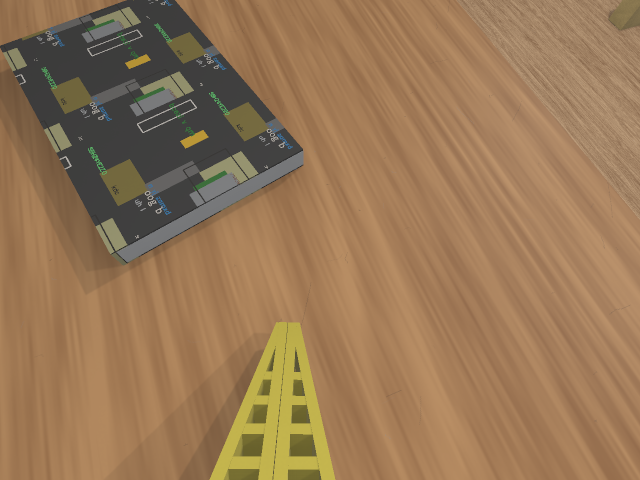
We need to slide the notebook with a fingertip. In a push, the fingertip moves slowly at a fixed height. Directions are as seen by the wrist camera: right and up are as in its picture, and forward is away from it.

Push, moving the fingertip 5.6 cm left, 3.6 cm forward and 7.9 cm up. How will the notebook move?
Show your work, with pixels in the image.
The push goes from [288, 332] to [177, 149].
In the image, it goes mostly up.
The center of mass is at [146, 103].
The push's line passes through the center of mass.
Pushing up, through the center of mass, slides it with almost no turn.
Answer: It slides along with almost no turn.

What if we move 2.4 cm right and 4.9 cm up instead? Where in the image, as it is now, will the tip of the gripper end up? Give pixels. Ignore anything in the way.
[350, 205]

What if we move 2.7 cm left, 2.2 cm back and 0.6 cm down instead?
[201, 365]
